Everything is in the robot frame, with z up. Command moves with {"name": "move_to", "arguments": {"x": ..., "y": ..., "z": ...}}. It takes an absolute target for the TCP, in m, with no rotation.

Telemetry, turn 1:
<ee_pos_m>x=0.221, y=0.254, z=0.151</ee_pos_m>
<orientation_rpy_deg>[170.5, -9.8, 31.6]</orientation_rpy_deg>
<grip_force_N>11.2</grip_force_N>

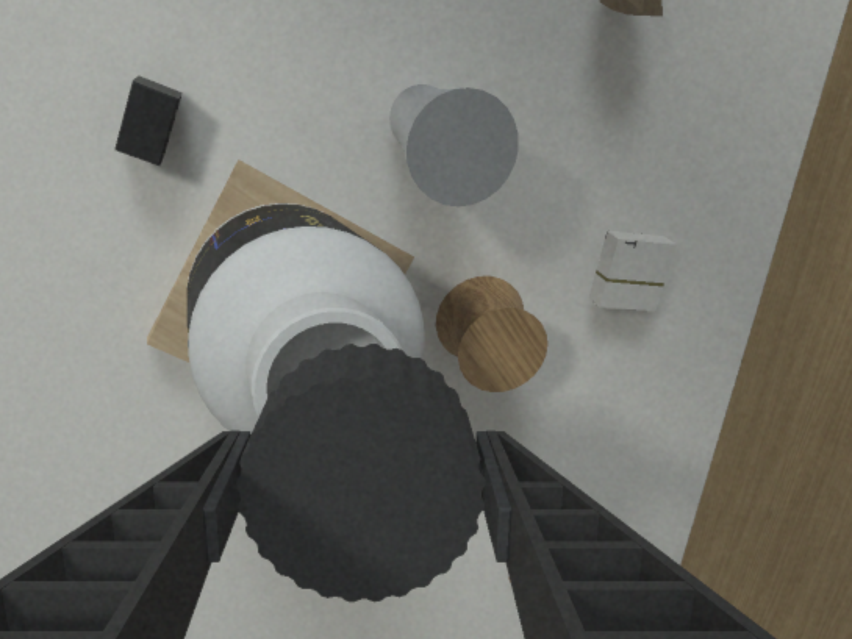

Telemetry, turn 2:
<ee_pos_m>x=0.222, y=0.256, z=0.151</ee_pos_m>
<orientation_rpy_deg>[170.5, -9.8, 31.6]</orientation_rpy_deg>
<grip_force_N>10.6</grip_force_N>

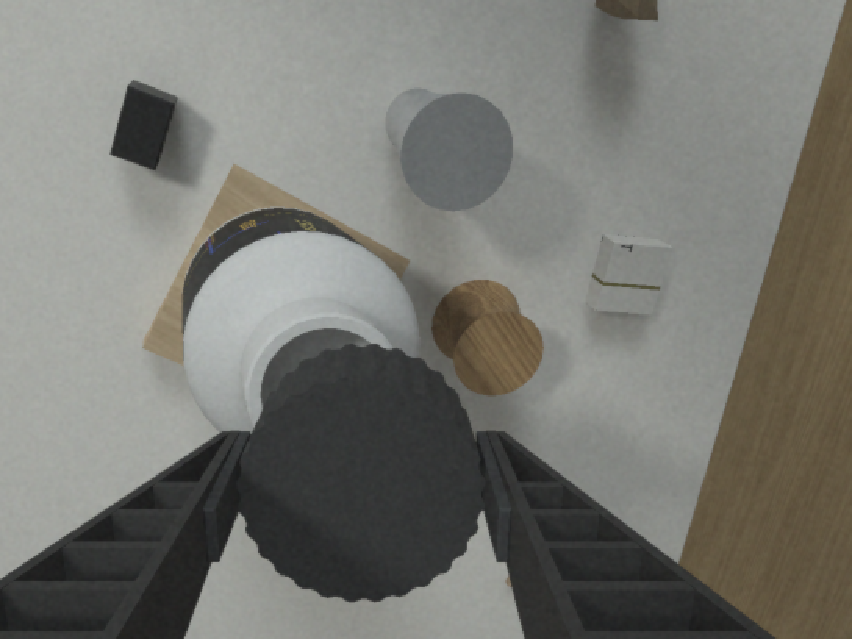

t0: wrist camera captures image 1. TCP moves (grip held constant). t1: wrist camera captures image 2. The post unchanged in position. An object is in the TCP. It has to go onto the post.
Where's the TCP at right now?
x=0.222, y=0.256, z=0.151
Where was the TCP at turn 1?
x=0.221, y=0.254, z=0.151
